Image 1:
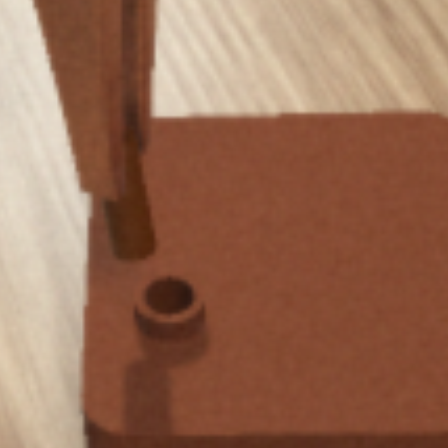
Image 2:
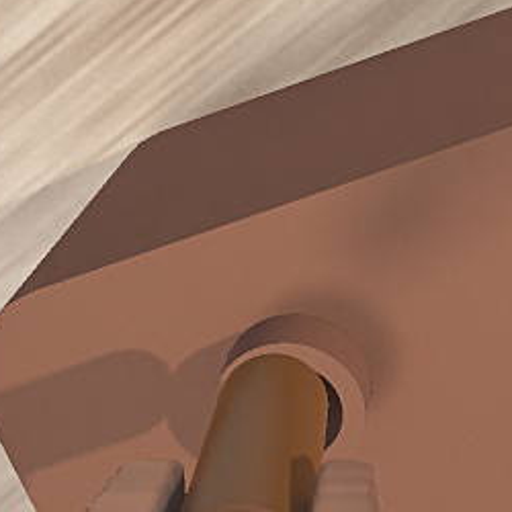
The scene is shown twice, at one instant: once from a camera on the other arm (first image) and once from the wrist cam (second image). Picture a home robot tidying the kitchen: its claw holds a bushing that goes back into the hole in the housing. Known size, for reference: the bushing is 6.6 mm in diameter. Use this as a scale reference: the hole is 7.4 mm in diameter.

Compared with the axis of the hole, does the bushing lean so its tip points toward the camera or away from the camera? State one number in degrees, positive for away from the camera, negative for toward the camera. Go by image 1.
-9
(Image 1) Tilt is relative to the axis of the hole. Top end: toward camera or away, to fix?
toward
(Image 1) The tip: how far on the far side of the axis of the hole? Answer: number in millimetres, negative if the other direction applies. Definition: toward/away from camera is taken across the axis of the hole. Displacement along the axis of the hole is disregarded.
2.6
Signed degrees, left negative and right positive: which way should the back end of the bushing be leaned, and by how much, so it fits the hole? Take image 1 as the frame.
+6°
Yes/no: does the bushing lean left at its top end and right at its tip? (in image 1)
yes
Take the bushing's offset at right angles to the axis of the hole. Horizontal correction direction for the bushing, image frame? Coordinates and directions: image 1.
right
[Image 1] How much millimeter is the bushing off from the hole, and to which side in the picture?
4.7 mm to the left
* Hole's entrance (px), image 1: (169, 296)
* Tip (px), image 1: (134, 247)
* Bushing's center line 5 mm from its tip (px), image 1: (128, 220)
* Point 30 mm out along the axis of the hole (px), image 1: (161, 147)
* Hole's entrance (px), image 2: (288, 413)
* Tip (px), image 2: (273, 406)
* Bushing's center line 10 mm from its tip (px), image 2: (257, 481)
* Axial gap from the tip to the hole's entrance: 7.9 mm
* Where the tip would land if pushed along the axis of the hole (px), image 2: (294, 341)
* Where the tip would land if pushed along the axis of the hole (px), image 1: (136, 284)
